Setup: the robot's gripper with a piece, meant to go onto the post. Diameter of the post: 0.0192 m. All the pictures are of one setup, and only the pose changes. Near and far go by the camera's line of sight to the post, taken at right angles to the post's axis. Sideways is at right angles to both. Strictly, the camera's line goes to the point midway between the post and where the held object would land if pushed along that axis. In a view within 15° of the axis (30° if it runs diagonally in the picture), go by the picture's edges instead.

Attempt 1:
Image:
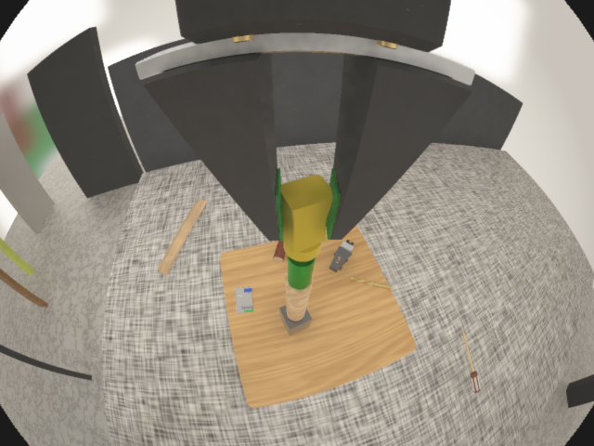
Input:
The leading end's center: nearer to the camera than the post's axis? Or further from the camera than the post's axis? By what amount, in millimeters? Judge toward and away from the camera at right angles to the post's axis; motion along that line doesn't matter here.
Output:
0.1 mm nearer
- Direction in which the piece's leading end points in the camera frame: [-0.03, 0.63, 0.77]

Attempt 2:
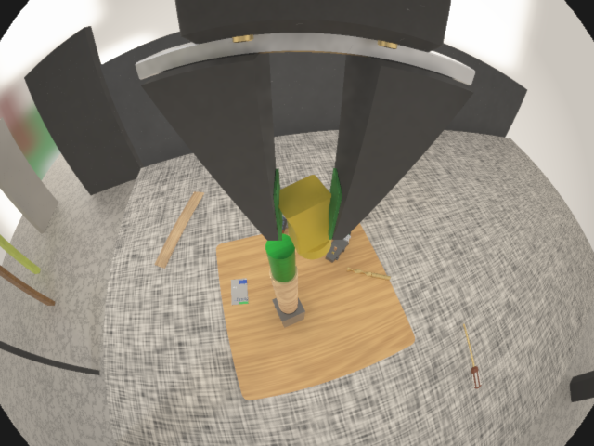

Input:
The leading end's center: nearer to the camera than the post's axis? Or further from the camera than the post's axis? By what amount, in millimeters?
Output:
0.9 mm further
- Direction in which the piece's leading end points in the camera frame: [0.18, 0.55, 0.82]

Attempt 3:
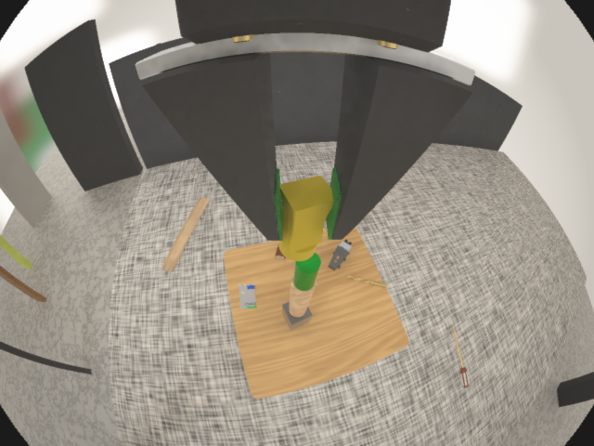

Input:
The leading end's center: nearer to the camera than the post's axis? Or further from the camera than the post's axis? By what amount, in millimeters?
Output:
5.0 mm nearer
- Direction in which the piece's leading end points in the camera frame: [-0.12, 0.61, 0.78]

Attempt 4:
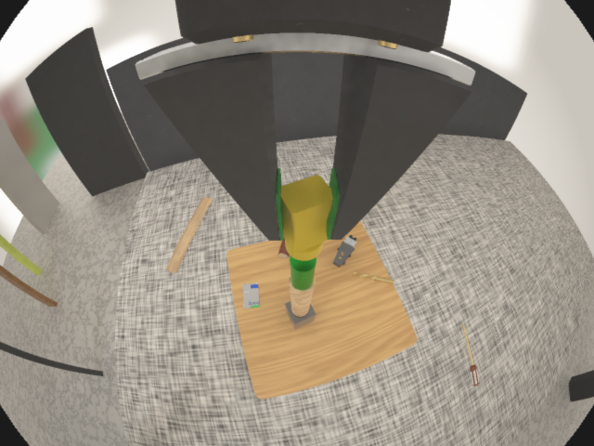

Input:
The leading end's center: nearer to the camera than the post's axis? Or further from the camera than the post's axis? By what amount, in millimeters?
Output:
0.0 mm
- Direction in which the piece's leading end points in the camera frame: [0.00, 0.59, 0.81]

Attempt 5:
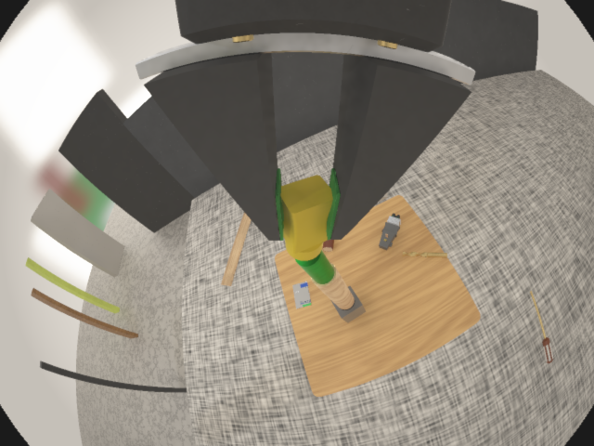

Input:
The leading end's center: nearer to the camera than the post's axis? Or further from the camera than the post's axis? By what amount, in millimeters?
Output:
1.4 mm nearer
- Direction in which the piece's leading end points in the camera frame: [0.00, 0.59, 0.81]

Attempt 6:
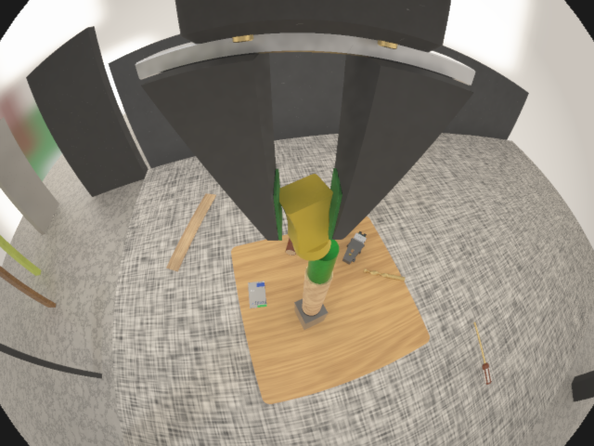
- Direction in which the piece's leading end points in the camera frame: [0.15, 0.60, 0.79]
